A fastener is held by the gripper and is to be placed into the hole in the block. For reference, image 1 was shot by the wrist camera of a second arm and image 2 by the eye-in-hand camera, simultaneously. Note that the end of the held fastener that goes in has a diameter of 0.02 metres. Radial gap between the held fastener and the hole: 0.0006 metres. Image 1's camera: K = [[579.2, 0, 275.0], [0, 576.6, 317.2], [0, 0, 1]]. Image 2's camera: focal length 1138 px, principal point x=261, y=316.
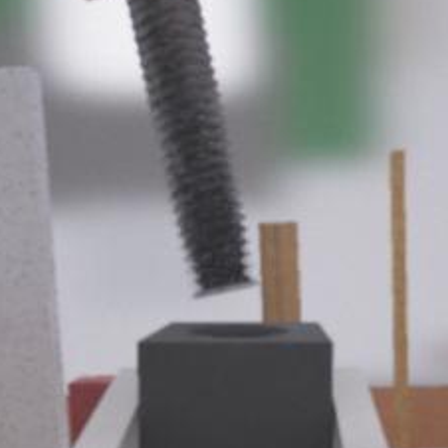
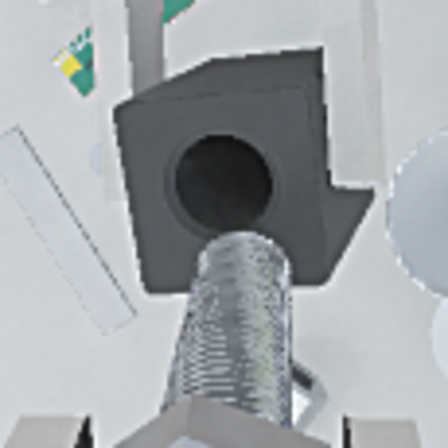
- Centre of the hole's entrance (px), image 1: x=238, y=331
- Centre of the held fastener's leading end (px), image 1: x=225, y=292
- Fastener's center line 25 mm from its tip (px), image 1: x=206, y=201
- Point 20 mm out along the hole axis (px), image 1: x=238, y=248
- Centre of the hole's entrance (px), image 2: x=220, y=186
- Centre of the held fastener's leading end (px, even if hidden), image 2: x=242, y=275
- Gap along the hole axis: 0.0085 m
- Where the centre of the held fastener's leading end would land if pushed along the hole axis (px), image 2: x=252, y=263
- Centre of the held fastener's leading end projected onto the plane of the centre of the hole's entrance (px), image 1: x=226, y=323

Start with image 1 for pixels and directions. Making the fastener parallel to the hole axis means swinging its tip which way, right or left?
Left

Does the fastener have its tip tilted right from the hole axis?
Yes

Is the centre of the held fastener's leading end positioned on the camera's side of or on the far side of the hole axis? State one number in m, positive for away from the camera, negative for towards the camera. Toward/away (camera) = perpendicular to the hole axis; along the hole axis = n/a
0.0175

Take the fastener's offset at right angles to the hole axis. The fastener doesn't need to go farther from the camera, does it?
No, it doesn't.

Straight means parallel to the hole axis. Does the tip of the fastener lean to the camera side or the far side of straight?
It leans to the camera side, by 2°.

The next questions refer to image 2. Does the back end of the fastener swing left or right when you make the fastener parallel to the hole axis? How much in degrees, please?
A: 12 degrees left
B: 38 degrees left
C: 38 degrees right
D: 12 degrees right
A
